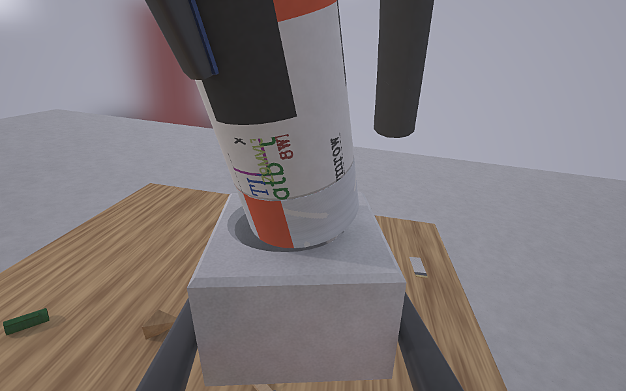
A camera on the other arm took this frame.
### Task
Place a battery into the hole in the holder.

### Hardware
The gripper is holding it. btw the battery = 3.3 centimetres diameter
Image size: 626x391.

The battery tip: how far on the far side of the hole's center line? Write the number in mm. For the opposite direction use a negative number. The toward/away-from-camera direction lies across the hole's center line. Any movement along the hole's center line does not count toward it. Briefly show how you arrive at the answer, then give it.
Tip at (303, 208), hole at (288, 218)
Gap along the axis ≈ 6.0 mm
Pushed straight in, it lands at (303, 225)
Its miss has a component of 7.3 px toward the camera
Scale that way ≈ 1.52 px/mm
Offset = 7.3 / 1.52 = 4.8 mm
Final answer: -4.8
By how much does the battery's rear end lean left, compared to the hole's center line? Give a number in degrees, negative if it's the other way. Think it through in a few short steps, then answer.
Tip at (303, 208)
50 mm back along its center line: (260, 25)
If it were straight, that would be at (302, 19)
The difference has a component of 40.9 px left
At about 4.49 px/mm, that's 40.9 / 4.49 = 9.1 mm
Its rear end leans asin(9.1 / 50) = 10° that way, so its tip points right
Final answer: 10
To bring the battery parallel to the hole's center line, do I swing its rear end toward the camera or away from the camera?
Away
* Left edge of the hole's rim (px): (234, 219)
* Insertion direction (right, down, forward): [-0.01, 0.92, 0.40]
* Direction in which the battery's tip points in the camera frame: [0.16, 0.79, 0.59]
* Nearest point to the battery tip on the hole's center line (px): (287, 201)
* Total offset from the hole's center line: 6.8 mm
